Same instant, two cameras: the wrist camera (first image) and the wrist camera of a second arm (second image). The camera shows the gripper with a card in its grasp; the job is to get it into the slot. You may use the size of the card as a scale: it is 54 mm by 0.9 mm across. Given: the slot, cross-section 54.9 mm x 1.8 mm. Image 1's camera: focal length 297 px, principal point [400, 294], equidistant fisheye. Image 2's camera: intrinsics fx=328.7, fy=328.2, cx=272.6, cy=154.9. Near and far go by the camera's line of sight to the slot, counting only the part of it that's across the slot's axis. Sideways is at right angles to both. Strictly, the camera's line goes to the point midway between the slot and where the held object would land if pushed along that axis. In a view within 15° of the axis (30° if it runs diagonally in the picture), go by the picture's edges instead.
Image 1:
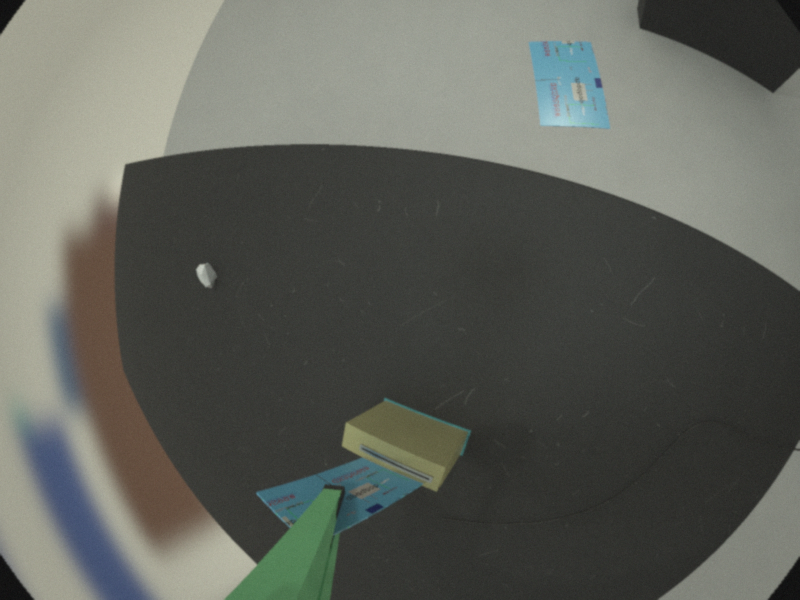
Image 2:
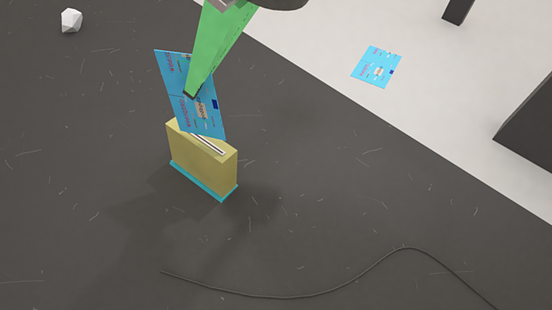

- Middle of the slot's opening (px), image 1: [394, 463]
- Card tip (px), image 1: [390, 470]
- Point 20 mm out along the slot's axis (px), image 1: [379, 477]
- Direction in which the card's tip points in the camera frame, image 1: [0.63, 0.09, 0.77]
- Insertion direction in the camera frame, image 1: [0.44, 0.02, 0.90]
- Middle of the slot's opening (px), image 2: [202, 139]
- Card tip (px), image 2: [202, 135]
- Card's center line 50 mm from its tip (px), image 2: [190, 91]
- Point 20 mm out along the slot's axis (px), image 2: [201, 125]
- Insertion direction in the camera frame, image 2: [-0.10, 0.64, 0.76]
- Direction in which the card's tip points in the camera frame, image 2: [0.08, 0.75, 0.65]
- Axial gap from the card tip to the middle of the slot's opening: 7.3 mm
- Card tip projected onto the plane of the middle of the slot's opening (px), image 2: [202, 140]
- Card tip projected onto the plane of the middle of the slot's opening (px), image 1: [395, 465]
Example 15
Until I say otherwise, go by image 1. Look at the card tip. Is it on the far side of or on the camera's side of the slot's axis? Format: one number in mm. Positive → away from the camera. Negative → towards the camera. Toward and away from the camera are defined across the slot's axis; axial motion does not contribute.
+0.5
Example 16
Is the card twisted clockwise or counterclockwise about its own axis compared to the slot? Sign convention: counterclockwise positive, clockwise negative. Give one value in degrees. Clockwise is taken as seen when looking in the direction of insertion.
+13
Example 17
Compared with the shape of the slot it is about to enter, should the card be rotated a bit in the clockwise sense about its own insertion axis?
Yes
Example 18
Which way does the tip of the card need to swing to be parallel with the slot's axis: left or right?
Left
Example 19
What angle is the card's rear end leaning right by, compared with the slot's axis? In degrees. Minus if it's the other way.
-13
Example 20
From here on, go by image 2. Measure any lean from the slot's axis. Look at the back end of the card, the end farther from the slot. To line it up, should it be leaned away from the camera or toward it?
Toward it
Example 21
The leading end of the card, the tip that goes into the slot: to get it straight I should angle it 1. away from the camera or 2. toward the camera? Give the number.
1
